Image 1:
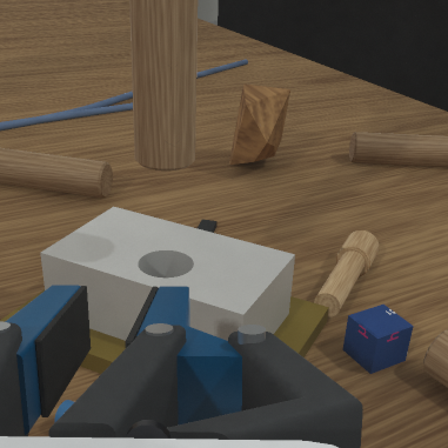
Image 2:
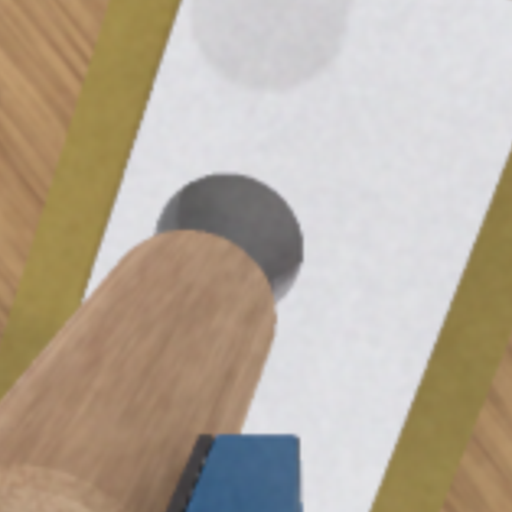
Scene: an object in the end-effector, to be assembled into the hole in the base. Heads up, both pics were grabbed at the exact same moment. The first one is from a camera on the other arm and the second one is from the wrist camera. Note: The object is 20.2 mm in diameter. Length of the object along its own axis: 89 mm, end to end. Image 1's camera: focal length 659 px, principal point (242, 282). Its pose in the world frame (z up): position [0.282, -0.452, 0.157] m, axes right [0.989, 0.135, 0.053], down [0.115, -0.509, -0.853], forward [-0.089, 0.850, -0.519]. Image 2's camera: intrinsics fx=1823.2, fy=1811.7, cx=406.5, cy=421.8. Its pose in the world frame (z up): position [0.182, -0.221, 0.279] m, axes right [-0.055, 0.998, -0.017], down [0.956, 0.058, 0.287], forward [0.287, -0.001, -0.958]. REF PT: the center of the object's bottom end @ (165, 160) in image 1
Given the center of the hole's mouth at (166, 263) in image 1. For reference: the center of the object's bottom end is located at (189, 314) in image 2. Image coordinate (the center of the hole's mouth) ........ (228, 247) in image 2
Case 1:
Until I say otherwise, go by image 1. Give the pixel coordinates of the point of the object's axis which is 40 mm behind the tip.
(164, 36)
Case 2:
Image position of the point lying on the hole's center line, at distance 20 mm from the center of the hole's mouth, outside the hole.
(165, 214)
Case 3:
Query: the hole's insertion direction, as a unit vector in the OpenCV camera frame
[-0.05, 0.85, 0.52]
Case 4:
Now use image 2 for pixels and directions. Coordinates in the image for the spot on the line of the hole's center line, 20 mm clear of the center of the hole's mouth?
(210, 278)
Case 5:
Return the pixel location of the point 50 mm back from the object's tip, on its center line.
(116, 442)
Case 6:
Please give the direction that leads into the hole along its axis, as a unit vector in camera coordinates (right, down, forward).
[0.02, -0.29, 0.96]
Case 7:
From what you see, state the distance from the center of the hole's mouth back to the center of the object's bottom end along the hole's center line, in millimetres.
39.8 mm
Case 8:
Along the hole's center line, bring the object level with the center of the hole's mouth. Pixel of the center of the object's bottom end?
(228, 247)
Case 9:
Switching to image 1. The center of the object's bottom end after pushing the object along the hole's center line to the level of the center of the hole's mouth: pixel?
(166, 263)
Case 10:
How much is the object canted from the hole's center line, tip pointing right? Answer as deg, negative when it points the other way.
0.0
